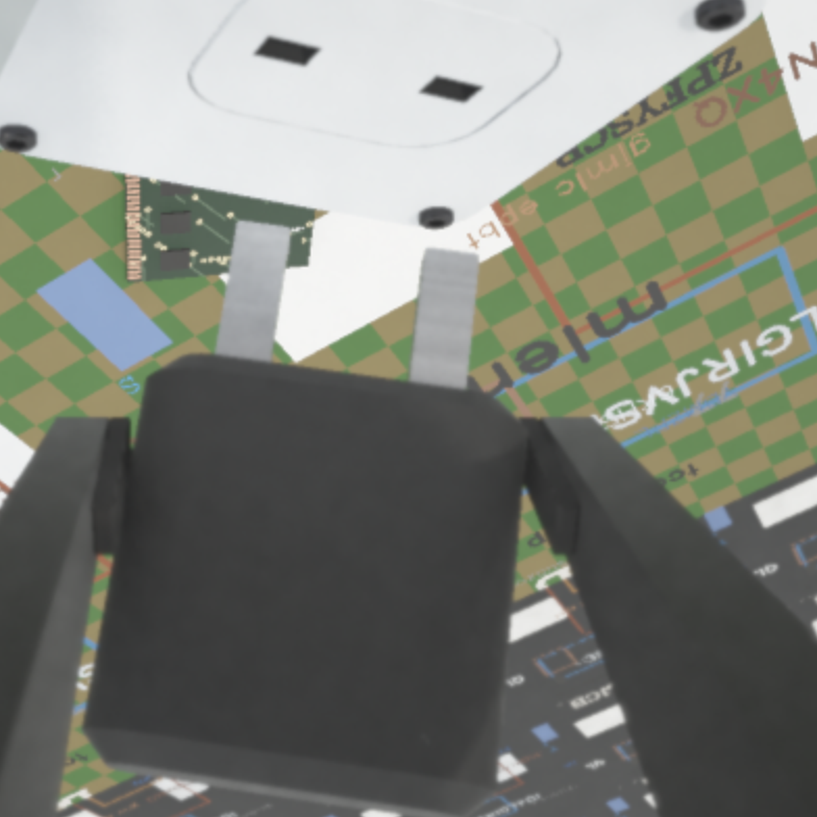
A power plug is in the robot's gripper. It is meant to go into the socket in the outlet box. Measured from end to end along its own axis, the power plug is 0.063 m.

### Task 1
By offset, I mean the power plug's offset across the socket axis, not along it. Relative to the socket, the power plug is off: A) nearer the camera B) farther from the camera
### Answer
B

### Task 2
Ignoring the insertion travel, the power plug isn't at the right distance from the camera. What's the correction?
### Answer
Bring it closer to the camera.

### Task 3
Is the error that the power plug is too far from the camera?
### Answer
Yes

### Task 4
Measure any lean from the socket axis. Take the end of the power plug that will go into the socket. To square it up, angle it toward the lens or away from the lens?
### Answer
Toward the lens

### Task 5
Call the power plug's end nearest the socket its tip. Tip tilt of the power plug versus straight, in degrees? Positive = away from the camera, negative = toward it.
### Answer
+4°

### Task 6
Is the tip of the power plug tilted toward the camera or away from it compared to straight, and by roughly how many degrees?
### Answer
Away from the camera, 4°

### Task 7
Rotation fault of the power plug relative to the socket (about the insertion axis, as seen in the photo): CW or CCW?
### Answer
CCW

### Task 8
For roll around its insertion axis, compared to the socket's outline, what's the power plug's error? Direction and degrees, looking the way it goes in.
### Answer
Counterclockwise 23°

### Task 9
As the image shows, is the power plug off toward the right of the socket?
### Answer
No

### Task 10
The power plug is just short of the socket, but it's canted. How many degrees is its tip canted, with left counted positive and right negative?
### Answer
-8°
